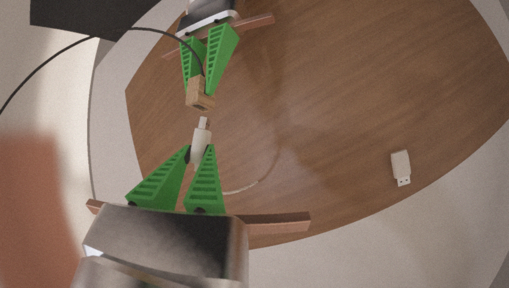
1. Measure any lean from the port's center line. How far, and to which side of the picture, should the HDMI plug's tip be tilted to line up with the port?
9.0° to the left

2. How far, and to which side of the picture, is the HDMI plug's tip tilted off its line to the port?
9.0° to the right

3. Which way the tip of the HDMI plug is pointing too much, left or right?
It points too much to the right.

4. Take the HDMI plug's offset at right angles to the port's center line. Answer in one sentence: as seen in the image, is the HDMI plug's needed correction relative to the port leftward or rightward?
Its needed correction is leftward.

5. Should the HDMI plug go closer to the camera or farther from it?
Farther

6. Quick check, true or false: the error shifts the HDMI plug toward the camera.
True

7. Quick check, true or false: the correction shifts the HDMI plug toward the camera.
False

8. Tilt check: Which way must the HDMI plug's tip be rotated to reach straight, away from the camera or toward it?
The tip must be rotated 7.4° away from the camera.

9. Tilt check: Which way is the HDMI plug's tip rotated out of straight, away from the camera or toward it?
The tip is rotated 7.4° toward the camera.
